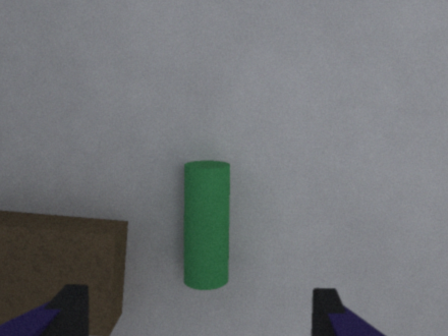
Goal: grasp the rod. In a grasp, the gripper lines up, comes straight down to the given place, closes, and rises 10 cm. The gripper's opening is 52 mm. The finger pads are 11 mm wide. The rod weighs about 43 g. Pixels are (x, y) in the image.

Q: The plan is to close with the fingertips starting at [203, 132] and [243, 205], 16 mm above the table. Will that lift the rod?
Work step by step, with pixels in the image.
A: Way in: clear.
The fingers overlap it by 13 mm from their tips.
They meet a corner or a slope.
That's too steep for friction to hold.
Answer: No
